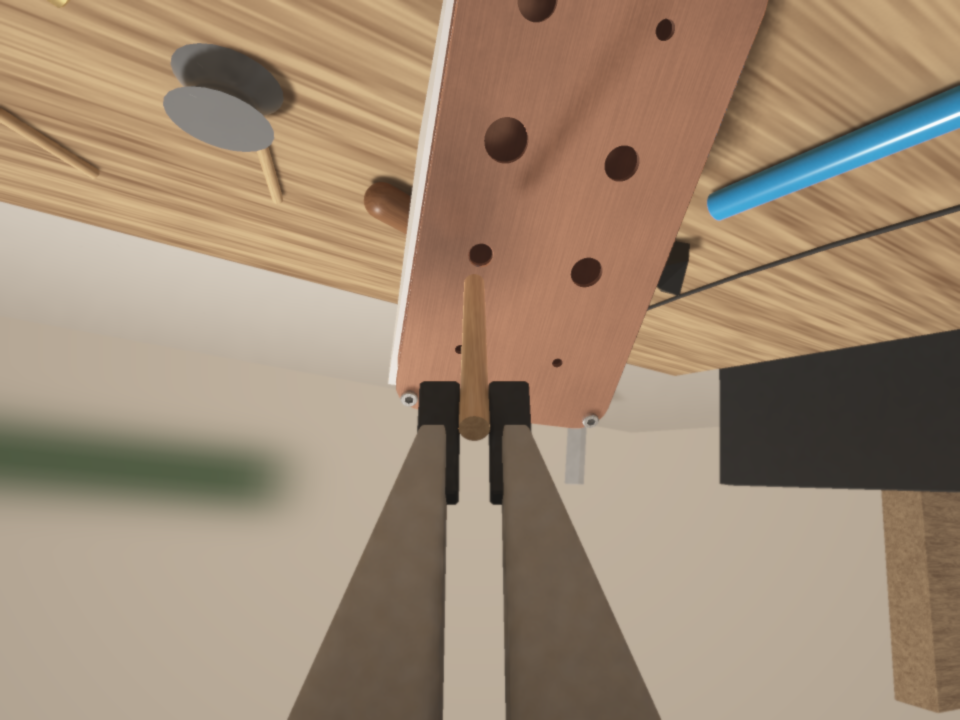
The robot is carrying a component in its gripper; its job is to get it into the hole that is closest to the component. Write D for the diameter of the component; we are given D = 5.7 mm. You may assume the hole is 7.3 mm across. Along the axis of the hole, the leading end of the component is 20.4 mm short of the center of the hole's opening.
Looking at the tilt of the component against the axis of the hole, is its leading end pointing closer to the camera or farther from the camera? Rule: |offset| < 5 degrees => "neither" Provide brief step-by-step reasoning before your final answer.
If it were straight, the component would be seen about 25° from end-on
It's seen about 24° from end-on
Its tail end leans 25 - 24 = 1° closer to the camera, so its leading end points farther from the camera
Final answer: neither
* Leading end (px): (474, 283)
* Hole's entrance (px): (481, 255)
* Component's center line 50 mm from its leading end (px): (474, 381)
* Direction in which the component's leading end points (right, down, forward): [0.00, -0.52, 0.86]
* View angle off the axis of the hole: 23 degrees
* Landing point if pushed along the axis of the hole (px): (469, 255)
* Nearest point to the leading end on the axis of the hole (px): (487, 283)
